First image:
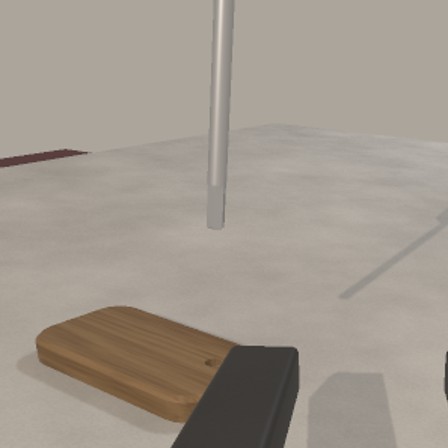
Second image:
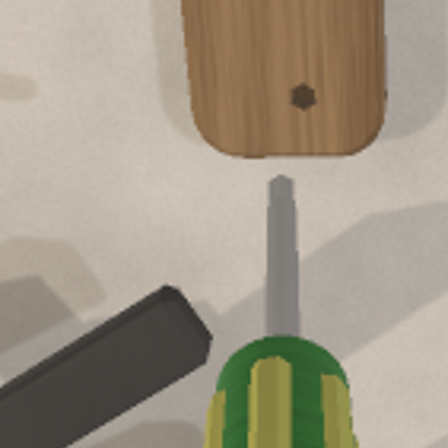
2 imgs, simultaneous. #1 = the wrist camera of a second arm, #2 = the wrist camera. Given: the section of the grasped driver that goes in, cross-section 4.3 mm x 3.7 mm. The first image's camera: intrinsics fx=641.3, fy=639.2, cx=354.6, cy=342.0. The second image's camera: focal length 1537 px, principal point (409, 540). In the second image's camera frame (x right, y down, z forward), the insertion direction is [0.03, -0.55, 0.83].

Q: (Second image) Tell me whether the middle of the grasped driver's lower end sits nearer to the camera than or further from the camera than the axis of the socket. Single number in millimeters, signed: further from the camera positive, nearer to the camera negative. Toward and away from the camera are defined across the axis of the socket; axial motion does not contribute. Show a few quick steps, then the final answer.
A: The second image: tip at (281, 187), socket at (303, 97)
The first image: tip at (215, 227), socket at (213, 362)
Let g be the gap along the axis, d the offset away from the second image's camera, and s the offset to the right in the second image
s ≈ 0.6 mm
In the second image it looks 13.5 mm out along the axis: 0.31 g + 0.95 d = 13.5
In the first image it looks 31.8 mm out along the axis: 0.89 g - 0.4 d + 0.21 s = 31.8
Solving: g = 36.6 mm, d = 2.3 mm
Answer: 2.3

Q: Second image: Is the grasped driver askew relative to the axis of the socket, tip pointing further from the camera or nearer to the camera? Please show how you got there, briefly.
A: Tip at (281, 187)
50 mm back along its center line: (282, 329)
If it were straight, that would be at (241, 332)
The difference has a component of 12.9 px nearer to the camera
At about 7.24 px/mm, that's 12.9 / 7.24 = 1.8 mm
Its rear end leans asin(1.8 / 50) = 2° that way, so its tip points further from the camera
Answer: further

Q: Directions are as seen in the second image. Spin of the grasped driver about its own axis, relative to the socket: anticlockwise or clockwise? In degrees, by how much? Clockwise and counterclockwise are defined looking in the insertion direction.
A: Can't tell exactly from this view: somewhere between 15 degrees clockwise and 15 degrees anticlockwise. A closer look or another angle would help.

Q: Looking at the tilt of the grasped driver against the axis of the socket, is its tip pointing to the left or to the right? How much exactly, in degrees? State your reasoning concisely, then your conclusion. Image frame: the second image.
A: Tip at (281, 187)
50 mm back along its center line: (282, 329)
If it were straight, that would be at (241, 332)
The difference has a component of 38.8 px to the right
At about 8.13 px/mm, that's 38.8 / 8.13 = 4.8 mm
Its rear end leans asin(4.8 / 50) = 6° that way, so its tip points to the left
Answer: 6 degrees left

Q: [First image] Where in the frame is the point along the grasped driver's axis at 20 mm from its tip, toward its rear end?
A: (218, 139)

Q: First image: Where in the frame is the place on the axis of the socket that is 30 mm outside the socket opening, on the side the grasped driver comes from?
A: (209, 252)

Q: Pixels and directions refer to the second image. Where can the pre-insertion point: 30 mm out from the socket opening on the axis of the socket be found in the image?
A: (285, 157)

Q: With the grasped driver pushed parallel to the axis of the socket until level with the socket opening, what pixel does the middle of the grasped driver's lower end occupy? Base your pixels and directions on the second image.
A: (303, 110)

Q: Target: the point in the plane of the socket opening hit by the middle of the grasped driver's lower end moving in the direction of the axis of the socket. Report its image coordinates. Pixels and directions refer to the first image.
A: (219, 365)
